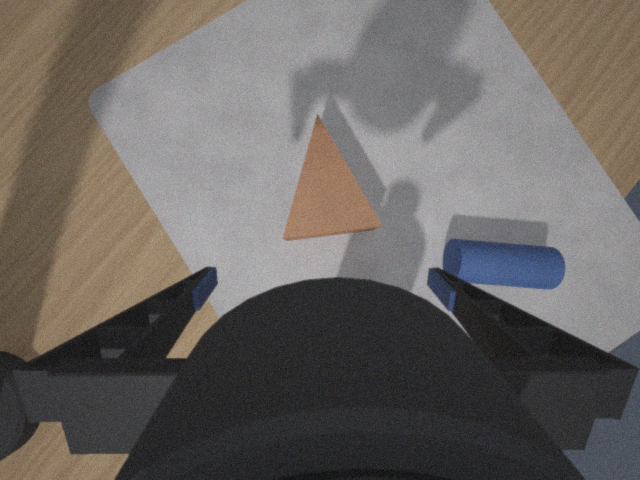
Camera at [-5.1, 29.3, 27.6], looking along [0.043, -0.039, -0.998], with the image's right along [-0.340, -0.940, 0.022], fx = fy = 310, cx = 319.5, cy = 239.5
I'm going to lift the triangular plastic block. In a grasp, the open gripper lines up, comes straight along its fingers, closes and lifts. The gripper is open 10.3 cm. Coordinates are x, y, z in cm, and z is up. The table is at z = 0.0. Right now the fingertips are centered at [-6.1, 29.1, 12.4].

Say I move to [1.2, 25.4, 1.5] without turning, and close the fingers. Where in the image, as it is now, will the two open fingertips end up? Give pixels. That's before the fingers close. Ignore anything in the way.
[270, 170] and [390, 172]

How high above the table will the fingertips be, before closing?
1.5 cm

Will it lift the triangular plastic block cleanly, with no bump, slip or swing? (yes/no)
yes

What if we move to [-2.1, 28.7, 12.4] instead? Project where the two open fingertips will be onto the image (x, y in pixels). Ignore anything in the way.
[199, 195] and [406, 197]

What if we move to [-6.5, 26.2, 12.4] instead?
[275, 262] and [483, 263]

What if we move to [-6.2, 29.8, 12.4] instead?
[204, 280] and [415, 281]

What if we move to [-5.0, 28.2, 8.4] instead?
[244, 249] and [410, 250]
